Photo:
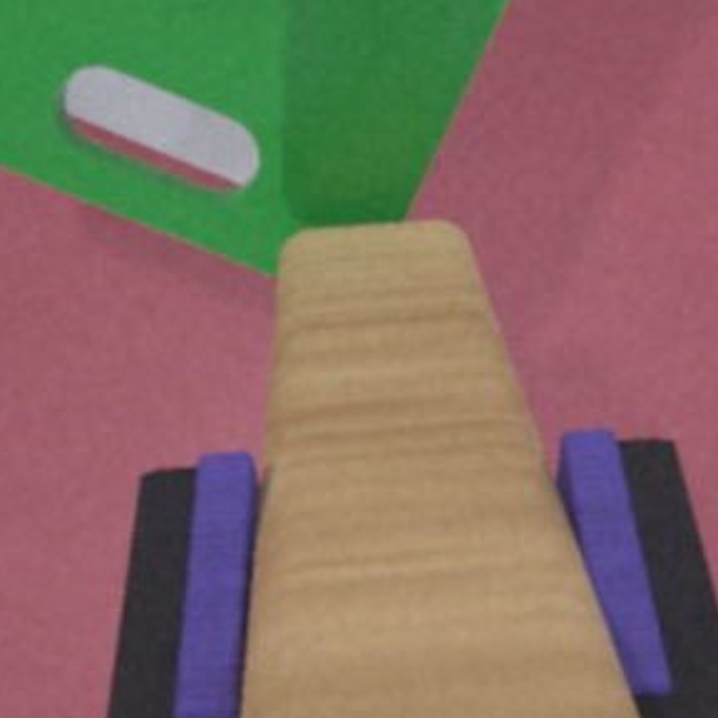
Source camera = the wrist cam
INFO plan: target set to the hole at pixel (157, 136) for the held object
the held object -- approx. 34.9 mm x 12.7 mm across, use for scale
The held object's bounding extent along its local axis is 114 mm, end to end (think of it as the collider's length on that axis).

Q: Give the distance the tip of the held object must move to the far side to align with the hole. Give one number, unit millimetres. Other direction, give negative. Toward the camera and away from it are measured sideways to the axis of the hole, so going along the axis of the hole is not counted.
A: -7.7
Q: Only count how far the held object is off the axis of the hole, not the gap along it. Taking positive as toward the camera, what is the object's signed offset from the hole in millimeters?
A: -7.7 mm
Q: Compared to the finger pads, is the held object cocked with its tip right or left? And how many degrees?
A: left, 3°
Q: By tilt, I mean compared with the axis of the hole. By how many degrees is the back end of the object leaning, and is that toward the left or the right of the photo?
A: 3°, toward the right.
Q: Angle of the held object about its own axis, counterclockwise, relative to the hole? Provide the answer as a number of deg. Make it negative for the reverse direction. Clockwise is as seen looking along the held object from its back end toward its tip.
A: 27
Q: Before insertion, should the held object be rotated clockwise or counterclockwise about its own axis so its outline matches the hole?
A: clockwise
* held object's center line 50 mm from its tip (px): [393, 397]
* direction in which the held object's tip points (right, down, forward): [-0.07, -0.29, 0.95]
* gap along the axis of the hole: 7.2 mm
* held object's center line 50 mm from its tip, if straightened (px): [376, 388]
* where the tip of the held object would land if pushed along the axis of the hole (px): [374, 241]
